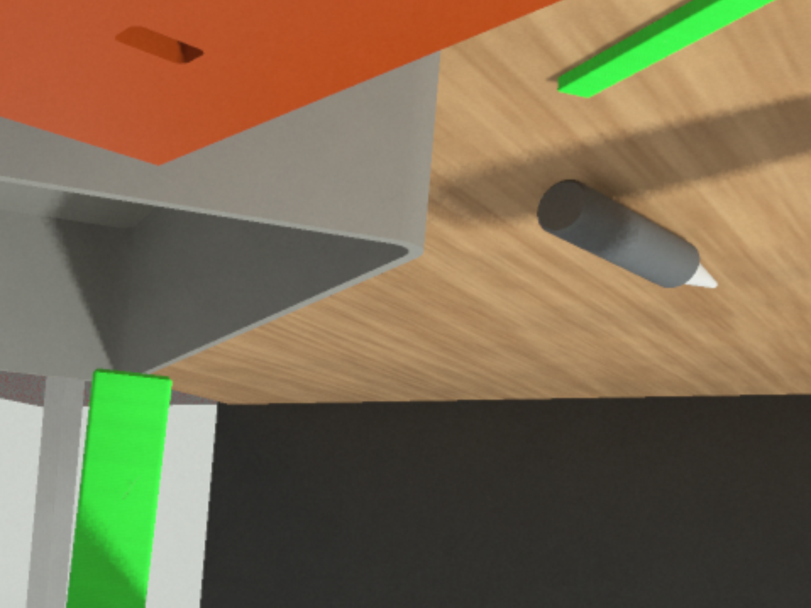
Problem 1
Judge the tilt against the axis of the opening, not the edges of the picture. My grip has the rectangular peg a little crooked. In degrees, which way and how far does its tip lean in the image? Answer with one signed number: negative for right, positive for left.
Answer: -2°
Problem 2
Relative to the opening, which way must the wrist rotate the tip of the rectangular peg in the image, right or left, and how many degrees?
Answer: Left, 2 degrees
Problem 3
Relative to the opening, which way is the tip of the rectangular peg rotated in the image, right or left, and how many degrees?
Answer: Right, 2 degrees
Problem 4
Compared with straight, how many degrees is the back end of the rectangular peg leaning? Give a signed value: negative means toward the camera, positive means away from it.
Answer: +3°
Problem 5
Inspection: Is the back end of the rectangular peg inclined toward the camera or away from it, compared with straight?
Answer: The back end is inclined 3° away from the camera.
